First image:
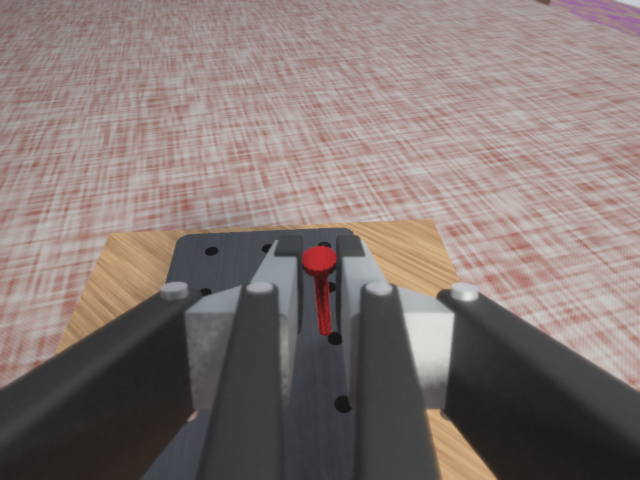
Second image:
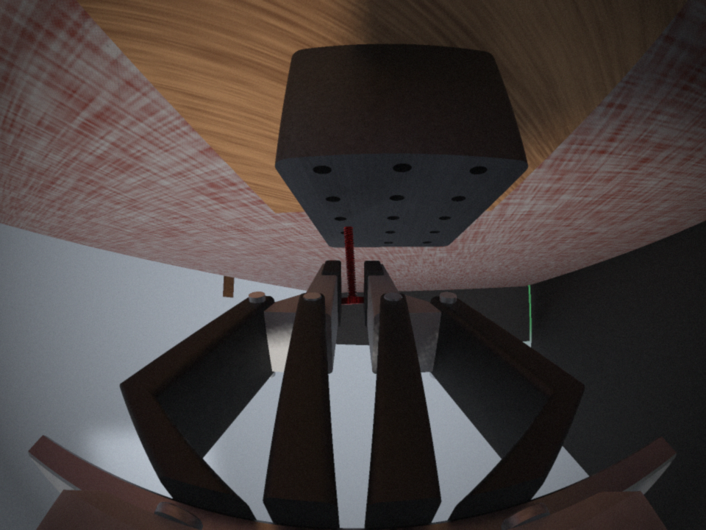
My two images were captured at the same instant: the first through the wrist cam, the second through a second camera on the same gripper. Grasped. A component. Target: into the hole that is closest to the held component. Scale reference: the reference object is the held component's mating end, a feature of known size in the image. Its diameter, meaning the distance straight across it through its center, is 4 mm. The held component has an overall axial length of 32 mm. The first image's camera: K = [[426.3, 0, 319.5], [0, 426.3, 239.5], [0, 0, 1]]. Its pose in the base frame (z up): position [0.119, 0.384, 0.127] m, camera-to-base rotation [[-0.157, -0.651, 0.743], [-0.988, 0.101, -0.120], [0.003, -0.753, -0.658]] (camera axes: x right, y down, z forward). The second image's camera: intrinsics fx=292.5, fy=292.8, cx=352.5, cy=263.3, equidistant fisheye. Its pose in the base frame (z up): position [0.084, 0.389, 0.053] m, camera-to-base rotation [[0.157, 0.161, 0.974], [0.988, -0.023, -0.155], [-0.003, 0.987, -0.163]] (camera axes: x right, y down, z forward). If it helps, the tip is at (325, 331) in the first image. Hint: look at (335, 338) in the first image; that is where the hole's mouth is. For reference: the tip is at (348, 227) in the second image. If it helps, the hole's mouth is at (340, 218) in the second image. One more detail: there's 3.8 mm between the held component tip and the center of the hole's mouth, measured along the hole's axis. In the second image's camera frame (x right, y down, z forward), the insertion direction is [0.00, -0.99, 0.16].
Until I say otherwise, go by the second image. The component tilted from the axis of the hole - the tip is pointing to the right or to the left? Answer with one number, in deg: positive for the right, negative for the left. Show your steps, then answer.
Tip at (348, 227)
30 mm back along its center line: (352, 300)
If it were straight, that would be at (347, 300)
The difference has a component of 4.6 px to the right
At about 2.5 px/mm, that's 4.6 / 2.5 = 1.8 mm
Its rear end leans asin(1.8 / 30) = 3° that way, so its tip points to the left
Answer: -3
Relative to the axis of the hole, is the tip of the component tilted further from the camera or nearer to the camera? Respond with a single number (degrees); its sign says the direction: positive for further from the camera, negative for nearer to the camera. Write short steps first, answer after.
If it were straight, the component would be seen about 74° from end-on
It's seen about 74° from end-on
Its rear end leans 74 - 74 = 0°
Answer: 0
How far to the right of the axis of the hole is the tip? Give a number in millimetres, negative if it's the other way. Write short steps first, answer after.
Tip at (348, 227), hole at (340, 218)
Gap along the axis ≈ 3.8 mm
Pushed straight in, it lands at (348, 218)
Its miss has a component of 8.0 px to the right
Scale that way ≈ 2.38 px/mm
Offset = 8.0 / 2.38 = 3.4 mm
Answer: 3.4
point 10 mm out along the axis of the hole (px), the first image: (336, 318)
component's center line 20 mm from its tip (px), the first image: (321, 287)
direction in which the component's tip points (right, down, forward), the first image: [0.06, 0.75, 0.65]
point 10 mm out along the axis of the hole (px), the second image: (340, 241)
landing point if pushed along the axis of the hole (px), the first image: (325, 338)
